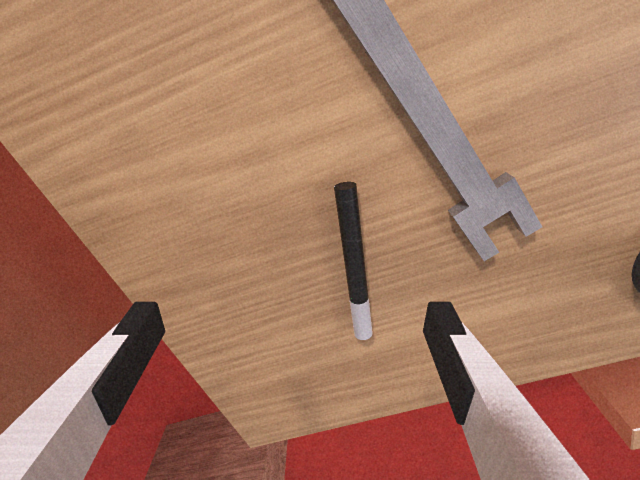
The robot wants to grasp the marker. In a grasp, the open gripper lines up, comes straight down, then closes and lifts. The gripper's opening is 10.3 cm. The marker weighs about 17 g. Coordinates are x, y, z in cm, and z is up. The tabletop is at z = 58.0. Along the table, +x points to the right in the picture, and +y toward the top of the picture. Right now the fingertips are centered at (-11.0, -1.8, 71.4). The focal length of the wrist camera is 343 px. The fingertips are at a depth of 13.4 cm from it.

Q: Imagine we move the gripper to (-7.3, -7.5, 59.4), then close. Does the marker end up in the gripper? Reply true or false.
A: false

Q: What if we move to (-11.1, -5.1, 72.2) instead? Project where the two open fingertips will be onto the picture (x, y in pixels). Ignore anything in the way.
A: (171, 392) and (418, 392)

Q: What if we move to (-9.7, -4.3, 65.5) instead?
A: (235, 282) and (413, 282)

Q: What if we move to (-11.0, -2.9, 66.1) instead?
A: (205, 268) and (395, 268)

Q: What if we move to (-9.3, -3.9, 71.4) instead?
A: (216, 355) and (460, 355)

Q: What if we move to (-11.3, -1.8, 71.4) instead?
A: (155, 317) and (417, 317)

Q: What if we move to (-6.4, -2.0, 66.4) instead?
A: (289, 255) and (487, 255)

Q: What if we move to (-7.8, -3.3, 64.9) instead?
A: (268, 262) and (446, 262)

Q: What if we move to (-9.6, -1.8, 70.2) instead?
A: (208, 298) and (452, 297)
